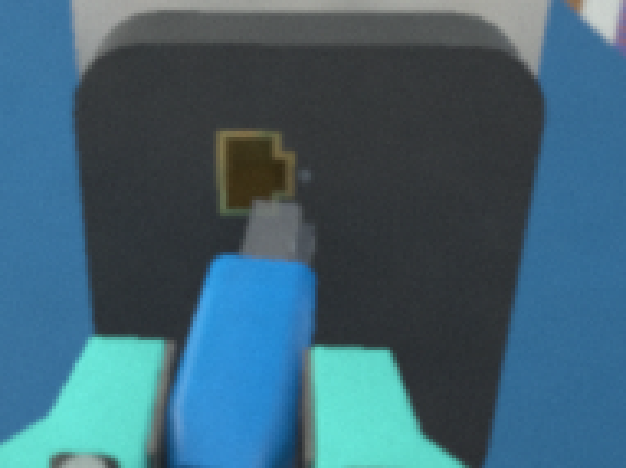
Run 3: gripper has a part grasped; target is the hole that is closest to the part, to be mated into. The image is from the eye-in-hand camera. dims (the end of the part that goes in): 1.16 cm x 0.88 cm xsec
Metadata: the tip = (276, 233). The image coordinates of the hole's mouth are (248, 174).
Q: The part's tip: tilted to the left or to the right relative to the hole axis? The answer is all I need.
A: Right
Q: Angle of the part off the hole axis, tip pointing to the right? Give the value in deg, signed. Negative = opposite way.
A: 6.4
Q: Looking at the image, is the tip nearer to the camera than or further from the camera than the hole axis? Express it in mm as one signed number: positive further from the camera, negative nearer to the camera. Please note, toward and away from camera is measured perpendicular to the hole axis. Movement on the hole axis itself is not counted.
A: 6.0
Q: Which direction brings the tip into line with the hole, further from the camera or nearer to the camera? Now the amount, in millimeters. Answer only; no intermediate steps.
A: 6.0 mm nearer
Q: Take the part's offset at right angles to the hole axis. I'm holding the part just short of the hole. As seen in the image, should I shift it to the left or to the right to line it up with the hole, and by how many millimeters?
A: To the left, 4.7 mm
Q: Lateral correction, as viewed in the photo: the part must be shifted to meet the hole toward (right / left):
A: Left
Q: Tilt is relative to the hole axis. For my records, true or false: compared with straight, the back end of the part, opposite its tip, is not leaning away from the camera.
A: False
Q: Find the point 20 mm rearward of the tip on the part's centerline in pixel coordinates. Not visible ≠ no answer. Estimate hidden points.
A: (257, 321)
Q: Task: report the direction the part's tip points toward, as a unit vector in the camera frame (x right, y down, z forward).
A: [0.19, -0.55, 0.81]
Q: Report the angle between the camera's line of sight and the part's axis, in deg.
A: 36.7
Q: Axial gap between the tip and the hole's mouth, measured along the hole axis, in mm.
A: 7.3 mm
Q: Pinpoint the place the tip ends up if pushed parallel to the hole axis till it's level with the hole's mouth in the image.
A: (277, 209)
